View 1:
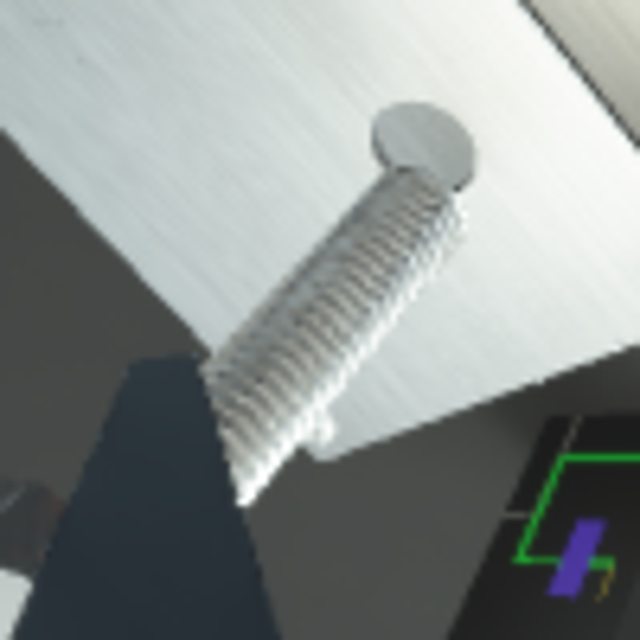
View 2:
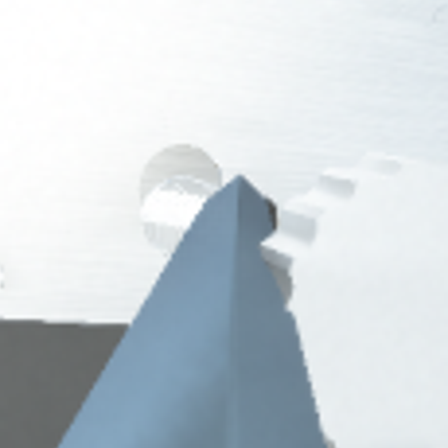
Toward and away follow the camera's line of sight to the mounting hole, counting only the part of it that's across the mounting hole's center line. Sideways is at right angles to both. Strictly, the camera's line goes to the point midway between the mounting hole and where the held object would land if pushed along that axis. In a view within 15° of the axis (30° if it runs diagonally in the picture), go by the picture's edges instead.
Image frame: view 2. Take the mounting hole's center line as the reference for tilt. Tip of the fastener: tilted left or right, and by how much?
Left by 6°
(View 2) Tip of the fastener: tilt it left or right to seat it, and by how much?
Right by 6°
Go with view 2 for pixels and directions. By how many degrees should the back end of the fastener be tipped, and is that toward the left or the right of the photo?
6°, toward the left.
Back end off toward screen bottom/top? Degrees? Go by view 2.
Toward screen top, 2°
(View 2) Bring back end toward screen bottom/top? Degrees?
Toward screen bottom, 2°
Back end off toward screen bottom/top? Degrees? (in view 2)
Toward screen top, 2°
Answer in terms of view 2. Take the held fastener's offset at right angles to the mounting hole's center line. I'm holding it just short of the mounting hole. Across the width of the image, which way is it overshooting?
To the left.
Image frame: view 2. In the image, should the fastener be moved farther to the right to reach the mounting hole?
Yes
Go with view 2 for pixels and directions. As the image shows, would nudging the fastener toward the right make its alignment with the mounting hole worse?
No
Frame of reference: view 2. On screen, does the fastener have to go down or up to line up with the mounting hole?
Up
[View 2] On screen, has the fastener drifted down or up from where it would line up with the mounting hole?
Down
